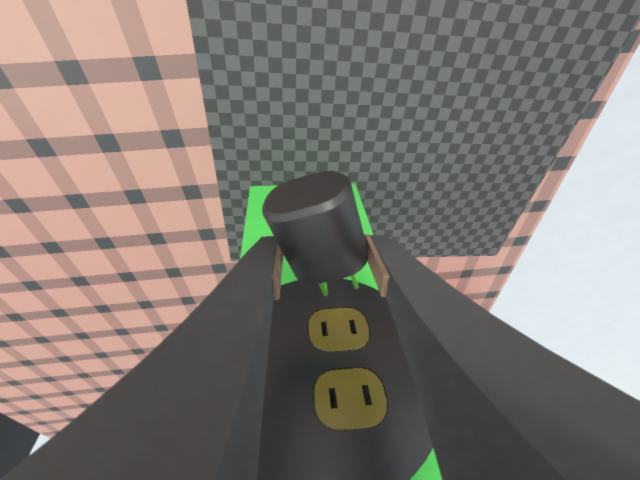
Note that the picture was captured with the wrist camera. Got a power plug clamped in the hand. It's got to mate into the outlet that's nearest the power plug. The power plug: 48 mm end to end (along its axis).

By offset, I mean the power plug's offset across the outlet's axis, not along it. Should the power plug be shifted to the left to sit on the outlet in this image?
No
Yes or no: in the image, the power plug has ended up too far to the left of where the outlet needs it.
Yes
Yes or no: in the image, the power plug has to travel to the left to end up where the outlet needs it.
No
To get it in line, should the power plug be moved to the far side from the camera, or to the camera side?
To the camera side, 5 mm.
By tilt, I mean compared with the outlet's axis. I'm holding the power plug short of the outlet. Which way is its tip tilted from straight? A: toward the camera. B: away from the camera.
B
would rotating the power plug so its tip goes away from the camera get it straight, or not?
no
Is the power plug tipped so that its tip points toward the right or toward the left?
Its tip points toward the right.
